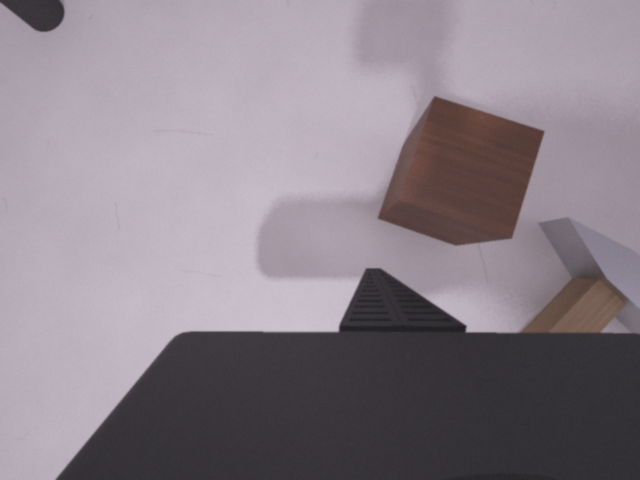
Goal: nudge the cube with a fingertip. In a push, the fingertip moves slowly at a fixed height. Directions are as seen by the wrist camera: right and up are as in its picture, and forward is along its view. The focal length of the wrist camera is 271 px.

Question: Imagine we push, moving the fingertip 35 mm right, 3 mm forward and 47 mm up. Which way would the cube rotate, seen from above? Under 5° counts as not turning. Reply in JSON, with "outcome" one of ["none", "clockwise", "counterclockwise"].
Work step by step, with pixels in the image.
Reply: The push goes from (372, 282) to (432, 199).
In the image, it goes mostly up.
The center of mass is at (446, 182). Projected to the push's height, it's at (440, 186).
The push's line passes through the center of mass.
Pushing up, through the center of mass, slides it with almost no turn.
Answer: {"outcome": "none"}
